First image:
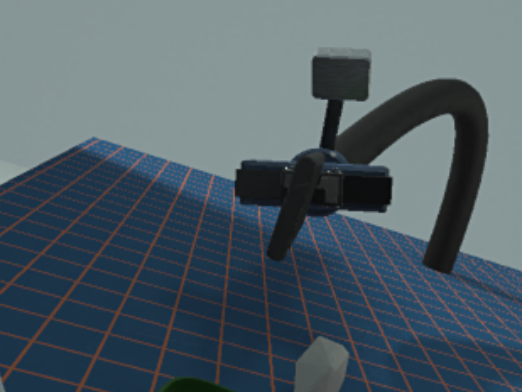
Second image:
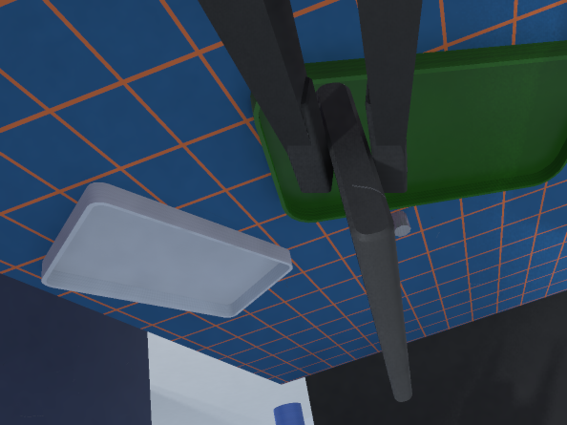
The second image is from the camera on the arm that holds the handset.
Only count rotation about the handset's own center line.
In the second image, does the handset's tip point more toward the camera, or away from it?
Away
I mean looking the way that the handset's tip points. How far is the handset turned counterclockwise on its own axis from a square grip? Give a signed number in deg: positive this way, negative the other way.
16
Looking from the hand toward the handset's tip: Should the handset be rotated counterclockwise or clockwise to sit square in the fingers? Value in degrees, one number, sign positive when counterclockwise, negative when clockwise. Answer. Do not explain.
-16
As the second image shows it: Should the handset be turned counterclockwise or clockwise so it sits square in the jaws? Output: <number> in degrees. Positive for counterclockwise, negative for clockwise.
-16
